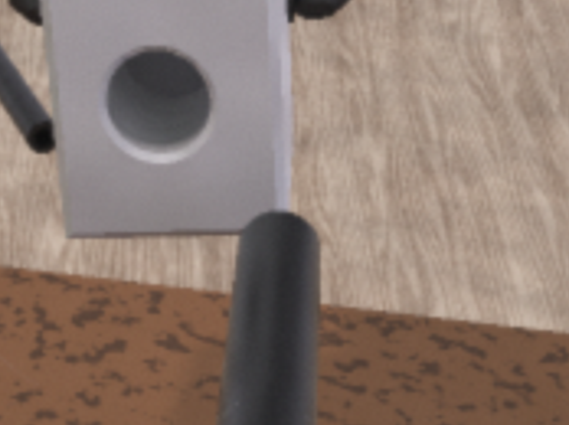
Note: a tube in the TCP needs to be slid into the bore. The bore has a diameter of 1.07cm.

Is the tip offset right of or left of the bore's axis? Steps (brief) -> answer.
Tip at [279, 251], bore at [157, 105]
Gap along the axis ≈ 7.6 mm
Pushed straight in, it lands at [280, 222]
Its miss has a component of 137.3 px right
Scale that way ≈ 9.69 px/mm
Offset = 137.3 / 9.69 = 14.2 mm
Answer: right
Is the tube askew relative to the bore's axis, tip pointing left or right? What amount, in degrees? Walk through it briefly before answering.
Tip at [279, 251]
30 mm back along its center line: [270, 368]
If it were straight, that would be at [271, 380]
The difference has a component of 2.7 px left
At about 11.09 px/mm, that's 2.7 / 11.09 = 0.2 mm
Its rear end leans asin(0.2 / 30) = 0° that way
Answer: 0°
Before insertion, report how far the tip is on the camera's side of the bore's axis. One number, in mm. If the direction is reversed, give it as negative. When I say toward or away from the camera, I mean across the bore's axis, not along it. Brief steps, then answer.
Tip at [279, 251], bore at [157, 105]
Gap along the axis ≈ 7.6 mm
Pushed straight in, it lands at [280, 222]
Its miss has a component of 97.3 px farther from the camera
Scale that way ≈ 9.32 px/mm
Offset = 97.3 / 9.32 = 10.4 mm
Answer: -10.4
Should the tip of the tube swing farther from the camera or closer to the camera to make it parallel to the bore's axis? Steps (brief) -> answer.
If it were straight, the tube would be seen about 22° from end-on
It's seen about 20° from end-on
Its rear end leans 22 - 20 = 2° closer to the camera, so its tip points farther from the camera
Answer: closer
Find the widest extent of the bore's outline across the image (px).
107
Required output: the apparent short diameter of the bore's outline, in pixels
101
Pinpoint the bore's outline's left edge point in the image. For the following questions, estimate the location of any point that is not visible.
[105, 96]
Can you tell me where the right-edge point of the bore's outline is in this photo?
[209, 113]
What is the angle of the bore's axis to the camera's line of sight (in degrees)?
19
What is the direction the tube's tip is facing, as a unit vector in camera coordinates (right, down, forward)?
[0.00, -0.54, 0.84]
